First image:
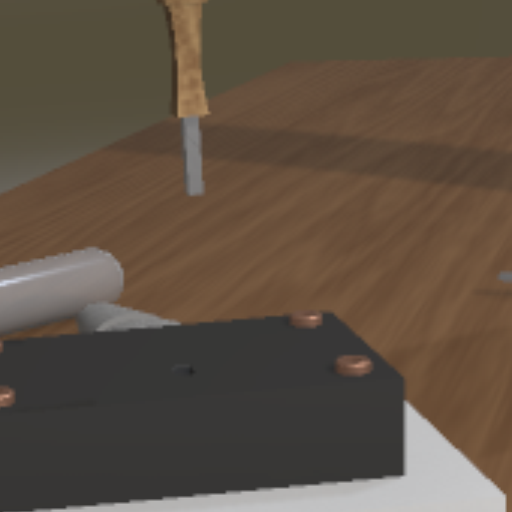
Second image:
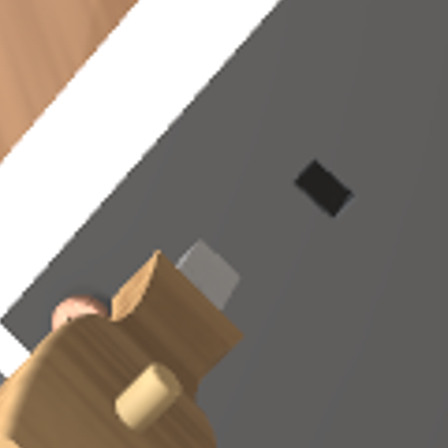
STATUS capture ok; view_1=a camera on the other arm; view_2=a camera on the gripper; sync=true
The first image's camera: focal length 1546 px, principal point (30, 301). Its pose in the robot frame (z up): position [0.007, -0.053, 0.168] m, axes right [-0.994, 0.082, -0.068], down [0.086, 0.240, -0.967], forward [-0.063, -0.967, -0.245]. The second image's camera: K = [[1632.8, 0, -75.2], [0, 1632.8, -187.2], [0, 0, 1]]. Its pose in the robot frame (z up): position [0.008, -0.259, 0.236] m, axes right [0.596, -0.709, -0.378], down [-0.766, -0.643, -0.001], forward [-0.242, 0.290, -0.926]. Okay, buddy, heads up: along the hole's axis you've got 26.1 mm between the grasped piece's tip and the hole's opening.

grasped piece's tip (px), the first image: (194, 193)
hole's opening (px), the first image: (183, 370)
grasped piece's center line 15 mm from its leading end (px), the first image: (187, 83)
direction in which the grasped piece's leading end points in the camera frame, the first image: [0.08, 0.97, 0.21]
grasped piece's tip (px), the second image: (210, 267)
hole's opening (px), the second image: (324, 189)
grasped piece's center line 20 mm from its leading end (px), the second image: (144, 367)
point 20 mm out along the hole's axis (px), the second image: (280, 251)
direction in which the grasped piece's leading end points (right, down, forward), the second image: [0.34, -0.01, 0.94]
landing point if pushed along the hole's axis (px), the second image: (280, 184)
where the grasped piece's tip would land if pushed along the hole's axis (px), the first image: (201, 374)

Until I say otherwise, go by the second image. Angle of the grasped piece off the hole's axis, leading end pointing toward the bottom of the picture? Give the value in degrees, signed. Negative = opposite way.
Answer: -0.7

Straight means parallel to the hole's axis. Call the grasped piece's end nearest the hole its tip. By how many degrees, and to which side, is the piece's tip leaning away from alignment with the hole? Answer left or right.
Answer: 2.0 degrees, left

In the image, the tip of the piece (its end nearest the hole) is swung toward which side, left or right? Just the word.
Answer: left
